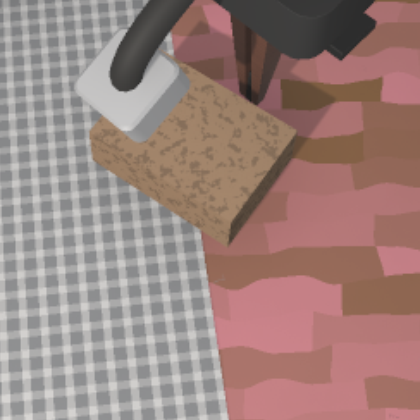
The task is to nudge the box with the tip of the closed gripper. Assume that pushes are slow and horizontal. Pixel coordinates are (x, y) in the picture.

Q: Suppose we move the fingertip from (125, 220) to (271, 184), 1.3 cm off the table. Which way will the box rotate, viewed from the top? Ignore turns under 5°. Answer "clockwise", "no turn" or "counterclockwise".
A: counterclockwise
